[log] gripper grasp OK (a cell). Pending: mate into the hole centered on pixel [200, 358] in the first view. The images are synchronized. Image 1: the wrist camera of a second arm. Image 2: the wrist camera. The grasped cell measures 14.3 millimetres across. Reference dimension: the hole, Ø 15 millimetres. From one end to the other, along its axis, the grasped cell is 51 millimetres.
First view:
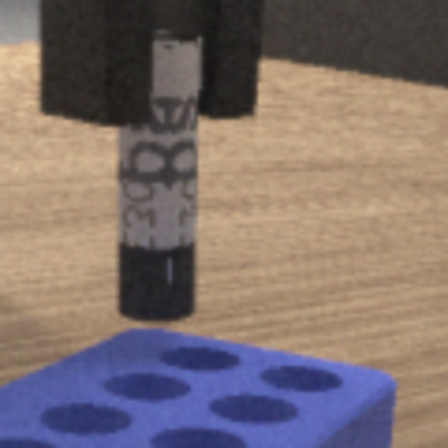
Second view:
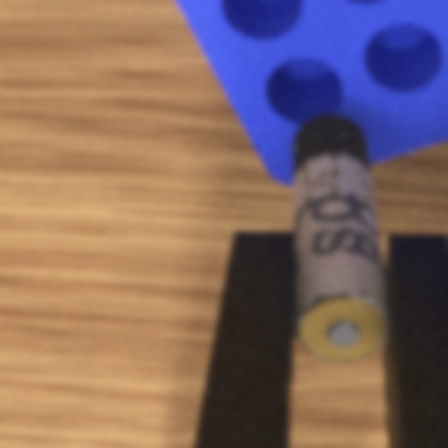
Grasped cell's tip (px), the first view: (156,312)
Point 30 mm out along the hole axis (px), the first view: (208,196)
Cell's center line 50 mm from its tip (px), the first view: (158,38)
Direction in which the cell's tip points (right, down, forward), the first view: [0.00, 0.94, 0.35]
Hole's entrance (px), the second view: (304,91)
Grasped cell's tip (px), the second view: (329,144)
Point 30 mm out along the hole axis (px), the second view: (300,182)
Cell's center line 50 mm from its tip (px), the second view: (343,330)
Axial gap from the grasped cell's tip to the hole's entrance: 7.8 mm
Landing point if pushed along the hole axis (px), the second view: (329,122)
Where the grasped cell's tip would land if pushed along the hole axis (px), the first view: (154,353)

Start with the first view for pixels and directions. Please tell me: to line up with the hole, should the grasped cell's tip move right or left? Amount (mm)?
Right, 8.4 mm

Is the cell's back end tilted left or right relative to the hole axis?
Left

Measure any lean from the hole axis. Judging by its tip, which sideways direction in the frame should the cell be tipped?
Left

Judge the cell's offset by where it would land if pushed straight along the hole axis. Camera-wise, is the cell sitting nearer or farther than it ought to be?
farther

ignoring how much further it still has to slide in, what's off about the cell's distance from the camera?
it's too far

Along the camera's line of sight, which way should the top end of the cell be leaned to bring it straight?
Away from the camera

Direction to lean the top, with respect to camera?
Away from the camera.

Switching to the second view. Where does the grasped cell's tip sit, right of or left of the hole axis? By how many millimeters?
Right, 5.1 mm
